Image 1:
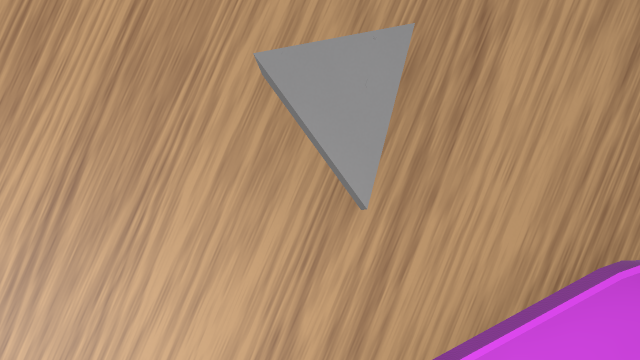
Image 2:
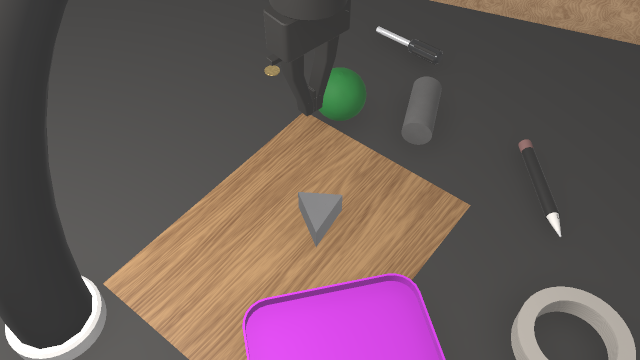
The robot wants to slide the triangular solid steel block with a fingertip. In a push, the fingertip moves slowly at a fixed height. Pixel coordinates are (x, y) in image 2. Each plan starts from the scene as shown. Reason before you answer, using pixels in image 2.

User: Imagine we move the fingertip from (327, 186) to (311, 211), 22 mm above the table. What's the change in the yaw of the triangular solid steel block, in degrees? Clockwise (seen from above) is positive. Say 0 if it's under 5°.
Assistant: Center of mass: (318, 213)
Looking along the push, its line passes 7 mm right of the center of mass.
Pushing on the right turns it counterclockwise.
Answer: -34

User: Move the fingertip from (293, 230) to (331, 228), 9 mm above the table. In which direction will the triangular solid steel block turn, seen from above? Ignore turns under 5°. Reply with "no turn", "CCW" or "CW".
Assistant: Center of mass: (318, 213)
Looking along the push, its line passes 17 mm right of the center of mass.
Pushing on the right turns it counterclockwise.
Answer: CCW

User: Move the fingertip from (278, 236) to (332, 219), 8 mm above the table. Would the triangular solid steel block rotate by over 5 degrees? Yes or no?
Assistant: Center of mass: (318, 213)
Looking along the push, its line passes 8 mm right of the center of mass.
Pushing on the right turns it counterclockwise.
Answer: Yes

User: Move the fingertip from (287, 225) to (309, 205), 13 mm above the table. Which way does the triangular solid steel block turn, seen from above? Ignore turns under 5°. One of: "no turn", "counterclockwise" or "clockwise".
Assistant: Center of mass: (318, 213)
Looking along the push, its line passes 16 mm left of the center of mass.
Pushing on the left turns it clockwise.
Answer: clockwise

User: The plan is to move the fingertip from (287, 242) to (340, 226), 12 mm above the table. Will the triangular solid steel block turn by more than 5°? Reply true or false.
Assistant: Center of mass: (318, 213)
Looking along the push, its line passes 22 mm right of the center of mass.
Pushing on the right turns it counterclockwise.
Answer: true
